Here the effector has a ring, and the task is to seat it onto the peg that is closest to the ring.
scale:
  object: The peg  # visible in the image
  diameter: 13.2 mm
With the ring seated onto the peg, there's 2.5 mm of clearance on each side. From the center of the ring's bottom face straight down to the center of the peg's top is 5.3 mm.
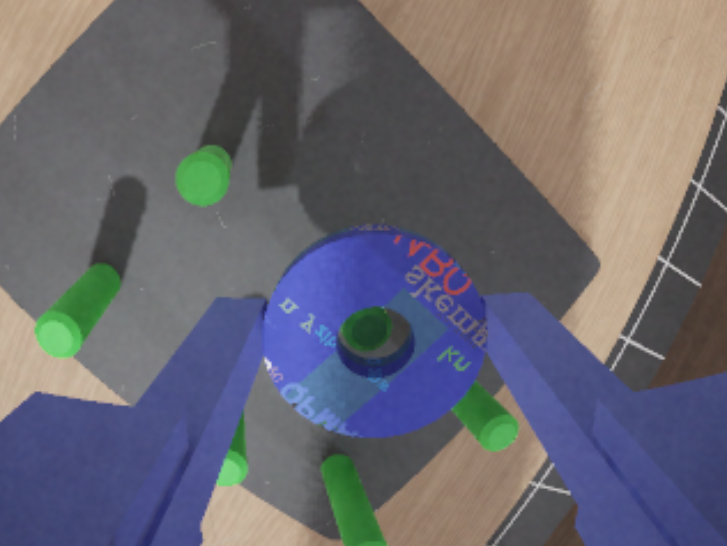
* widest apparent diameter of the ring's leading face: 208 px
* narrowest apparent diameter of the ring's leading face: 189 px
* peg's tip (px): (369, 331)
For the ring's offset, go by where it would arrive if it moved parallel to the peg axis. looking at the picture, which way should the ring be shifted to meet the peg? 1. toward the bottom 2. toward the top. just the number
1
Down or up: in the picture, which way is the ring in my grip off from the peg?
up
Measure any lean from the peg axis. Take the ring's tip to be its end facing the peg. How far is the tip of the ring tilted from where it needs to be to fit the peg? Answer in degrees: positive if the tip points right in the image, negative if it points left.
+11°
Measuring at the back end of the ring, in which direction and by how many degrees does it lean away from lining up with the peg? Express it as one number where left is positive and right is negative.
+11°
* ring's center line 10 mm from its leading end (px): (375, 340)
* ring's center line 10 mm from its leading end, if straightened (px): (383, 339)
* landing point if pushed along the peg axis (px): (368, 319)
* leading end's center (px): (373, 325)
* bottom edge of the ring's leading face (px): (372, 415)
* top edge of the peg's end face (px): (369, 314)
